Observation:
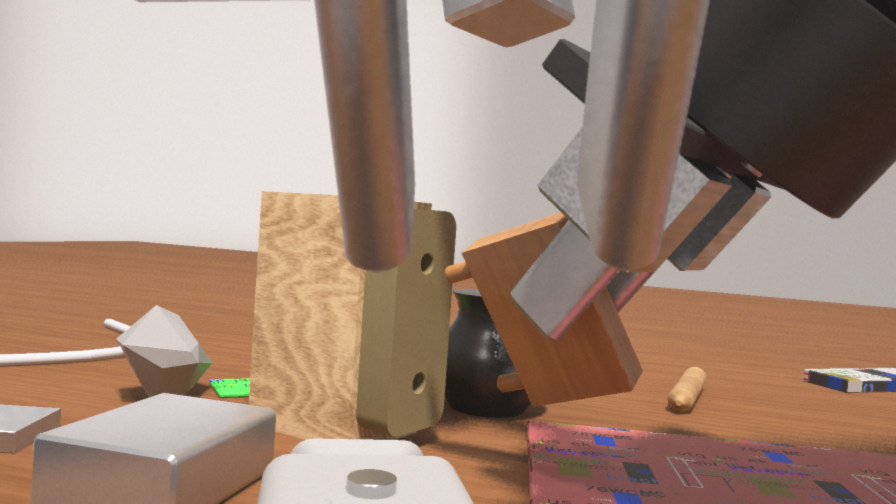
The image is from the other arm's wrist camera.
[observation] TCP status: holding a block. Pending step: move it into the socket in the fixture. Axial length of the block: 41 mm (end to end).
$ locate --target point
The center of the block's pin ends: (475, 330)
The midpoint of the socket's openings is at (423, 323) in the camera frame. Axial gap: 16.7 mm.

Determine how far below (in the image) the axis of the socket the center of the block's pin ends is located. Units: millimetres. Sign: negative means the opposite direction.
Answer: 0

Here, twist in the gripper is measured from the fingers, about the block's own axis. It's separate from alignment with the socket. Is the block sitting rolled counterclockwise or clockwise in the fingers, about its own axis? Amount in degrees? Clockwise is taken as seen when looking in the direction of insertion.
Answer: 23° counterclockwise

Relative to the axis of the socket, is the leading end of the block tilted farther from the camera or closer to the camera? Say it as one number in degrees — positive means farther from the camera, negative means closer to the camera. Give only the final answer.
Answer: +6

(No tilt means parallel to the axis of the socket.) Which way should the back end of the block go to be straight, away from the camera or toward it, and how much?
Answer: Away from the camera, 6 degrees.

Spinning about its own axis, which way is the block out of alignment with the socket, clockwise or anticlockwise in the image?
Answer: It's out anticlockwise.

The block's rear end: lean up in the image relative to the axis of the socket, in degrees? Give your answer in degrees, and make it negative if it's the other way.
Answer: +18

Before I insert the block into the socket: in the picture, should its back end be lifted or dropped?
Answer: Dropped

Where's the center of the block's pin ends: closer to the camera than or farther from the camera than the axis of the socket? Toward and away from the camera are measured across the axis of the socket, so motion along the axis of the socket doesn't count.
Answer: Farther

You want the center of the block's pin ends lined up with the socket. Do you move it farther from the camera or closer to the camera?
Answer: Closer

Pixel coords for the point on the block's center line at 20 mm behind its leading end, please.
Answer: (533, 316)

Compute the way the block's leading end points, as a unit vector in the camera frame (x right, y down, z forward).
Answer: [-0.77, 0.25, 0.59]

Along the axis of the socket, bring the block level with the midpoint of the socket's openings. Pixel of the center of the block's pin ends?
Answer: (428, 322)

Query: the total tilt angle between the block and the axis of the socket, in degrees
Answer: 19
